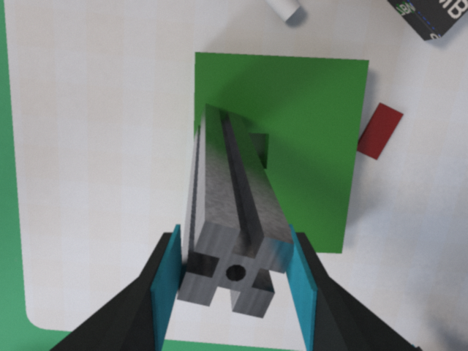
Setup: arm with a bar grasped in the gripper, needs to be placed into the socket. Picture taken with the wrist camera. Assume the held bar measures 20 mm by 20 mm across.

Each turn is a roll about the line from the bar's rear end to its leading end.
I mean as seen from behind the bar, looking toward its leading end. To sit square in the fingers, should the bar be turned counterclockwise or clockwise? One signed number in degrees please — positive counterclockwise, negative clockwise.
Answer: +19.4
